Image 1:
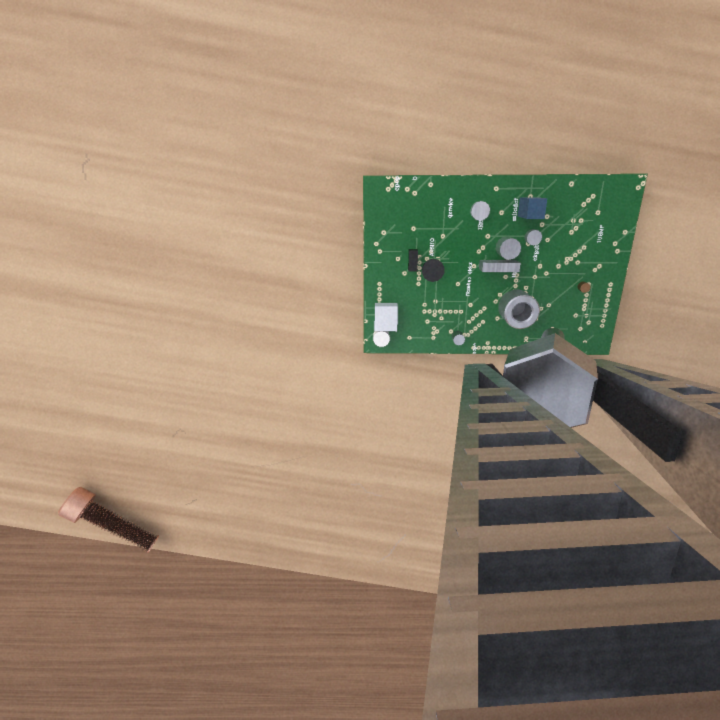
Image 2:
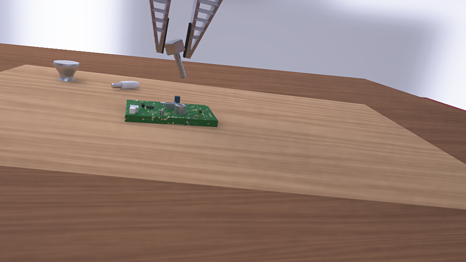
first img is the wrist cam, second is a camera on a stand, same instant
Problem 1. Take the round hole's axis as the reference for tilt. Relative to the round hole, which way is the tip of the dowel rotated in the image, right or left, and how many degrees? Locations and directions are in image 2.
Right, 21 degrees
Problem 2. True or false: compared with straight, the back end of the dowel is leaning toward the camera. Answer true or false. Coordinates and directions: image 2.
true
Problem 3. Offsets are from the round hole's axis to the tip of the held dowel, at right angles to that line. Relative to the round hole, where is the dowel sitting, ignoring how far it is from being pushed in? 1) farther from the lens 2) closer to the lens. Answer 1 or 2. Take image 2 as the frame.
1
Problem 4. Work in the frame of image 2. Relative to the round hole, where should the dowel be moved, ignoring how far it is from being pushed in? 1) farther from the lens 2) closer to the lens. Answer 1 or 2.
2
